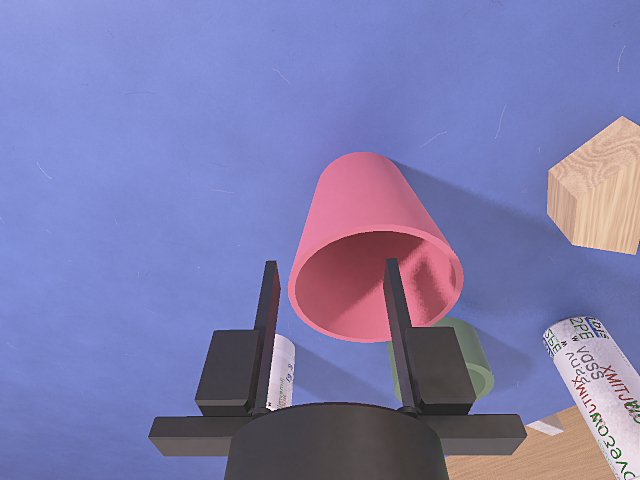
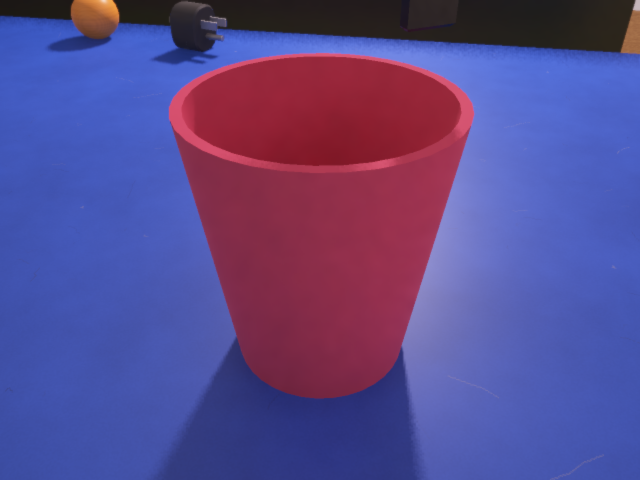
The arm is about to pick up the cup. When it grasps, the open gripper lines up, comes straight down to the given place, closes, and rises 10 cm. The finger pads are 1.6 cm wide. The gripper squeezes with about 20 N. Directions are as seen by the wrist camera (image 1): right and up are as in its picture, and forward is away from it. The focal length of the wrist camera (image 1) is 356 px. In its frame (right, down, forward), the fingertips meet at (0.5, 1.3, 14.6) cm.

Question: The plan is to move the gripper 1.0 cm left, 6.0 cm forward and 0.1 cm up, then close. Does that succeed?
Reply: Yes

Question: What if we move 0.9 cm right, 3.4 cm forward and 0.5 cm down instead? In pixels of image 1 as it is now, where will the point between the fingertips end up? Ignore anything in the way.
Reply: (346, 276)

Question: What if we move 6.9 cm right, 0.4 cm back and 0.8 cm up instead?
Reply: (504, 252)

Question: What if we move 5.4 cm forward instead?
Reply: (328, 263)

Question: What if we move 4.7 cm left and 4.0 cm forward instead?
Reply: (238, 265)
